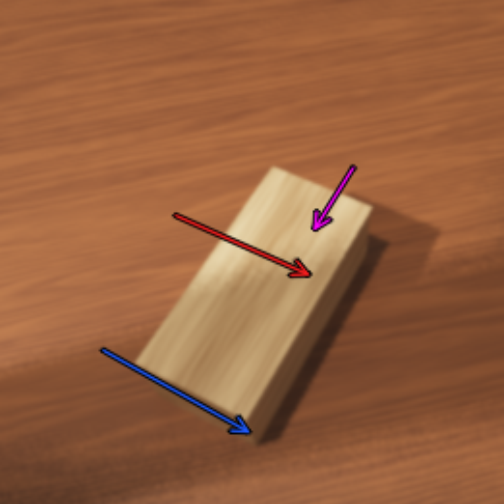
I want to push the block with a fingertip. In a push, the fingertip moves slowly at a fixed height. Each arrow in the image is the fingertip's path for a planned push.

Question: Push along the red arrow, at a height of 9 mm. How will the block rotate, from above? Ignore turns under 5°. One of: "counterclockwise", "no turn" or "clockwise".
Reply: clockwise

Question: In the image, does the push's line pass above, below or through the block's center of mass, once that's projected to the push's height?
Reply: Above it

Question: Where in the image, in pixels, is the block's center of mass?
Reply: (264, 302)
